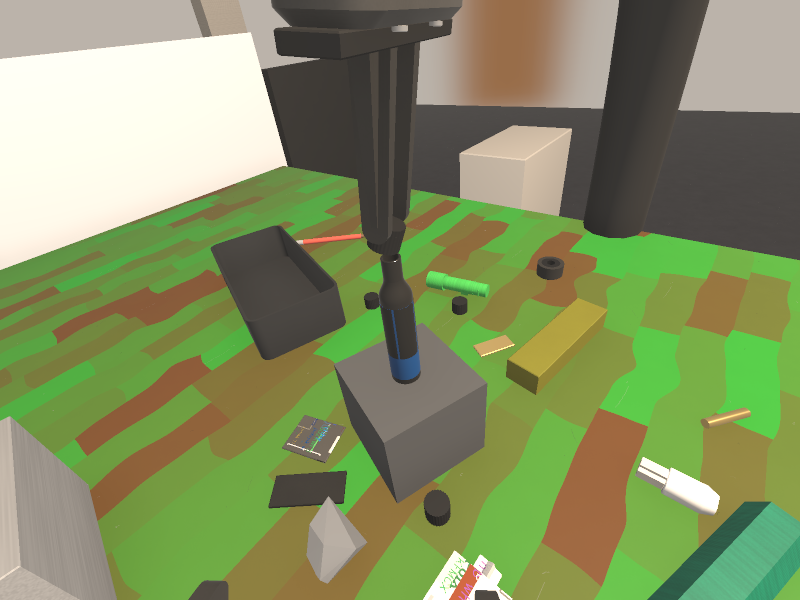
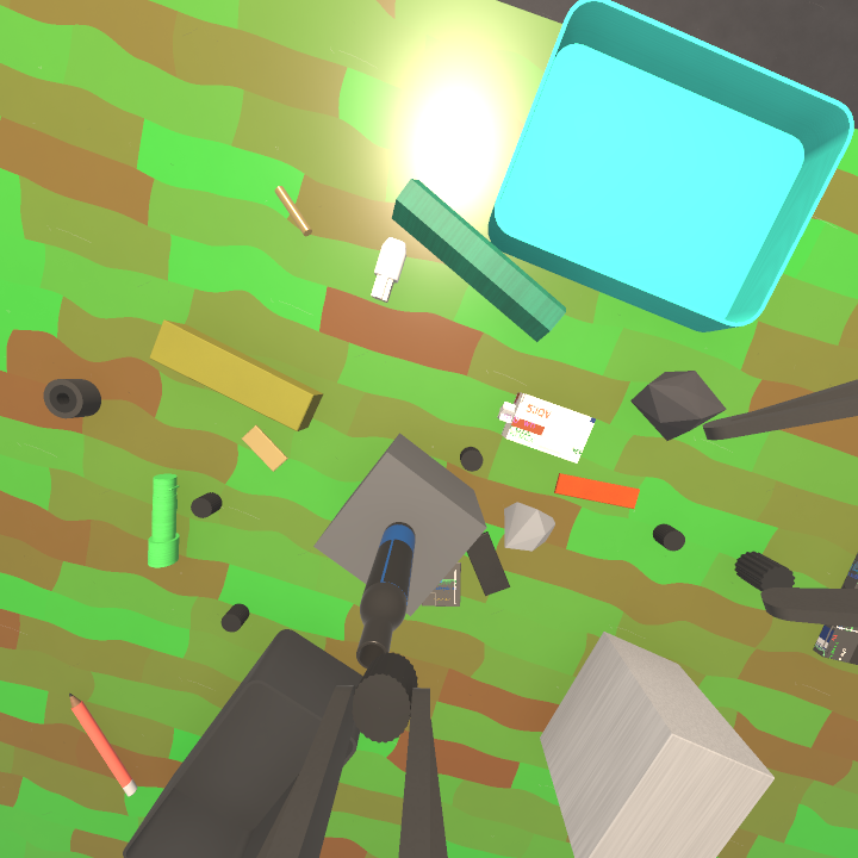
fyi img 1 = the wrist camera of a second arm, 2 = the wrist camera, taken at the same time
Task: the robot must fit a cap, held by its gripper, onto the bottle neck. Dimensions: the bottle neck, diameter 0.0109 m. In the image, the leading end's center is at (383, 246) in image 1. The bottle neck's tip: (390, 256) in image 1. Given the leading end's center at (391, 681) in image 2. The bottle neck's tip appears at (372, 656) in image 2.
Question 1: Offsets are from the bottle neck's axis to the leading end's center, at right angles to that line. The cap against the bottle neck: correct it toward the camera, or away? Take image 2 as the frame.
away
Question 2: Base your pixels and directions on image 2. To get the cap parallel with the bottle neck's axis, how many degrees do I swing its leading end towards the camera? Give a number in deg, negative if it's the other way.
17.7
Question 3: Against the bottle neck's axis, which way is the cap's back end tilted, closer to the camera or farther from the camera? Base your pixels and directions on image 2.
Closer
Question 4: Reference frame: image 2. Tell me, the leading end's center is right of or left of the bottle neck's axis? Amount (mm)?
Right, 8 mm
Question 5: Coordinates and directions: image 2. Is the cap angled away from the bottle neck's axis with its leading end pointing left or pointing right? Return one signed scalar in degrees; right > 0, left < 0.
8.9
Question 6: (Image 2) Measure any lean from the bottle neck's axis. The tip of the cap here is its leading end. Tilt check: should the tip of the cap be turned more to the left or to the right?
left
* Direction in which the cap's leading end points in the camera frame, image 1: [-0.24, 0.77, 0.60]
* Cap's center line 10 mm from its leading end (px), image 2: (383, 701)
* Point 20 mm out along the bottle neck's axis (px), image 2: (358, 713)
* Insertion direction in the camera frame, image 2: [0.02, -0.15, 0.99]
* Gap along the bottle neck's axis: 11 mm
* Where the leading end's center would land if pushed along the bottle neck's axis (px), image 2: (395, 653)
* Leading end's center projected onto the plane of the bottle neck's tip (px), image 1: (386, 264)
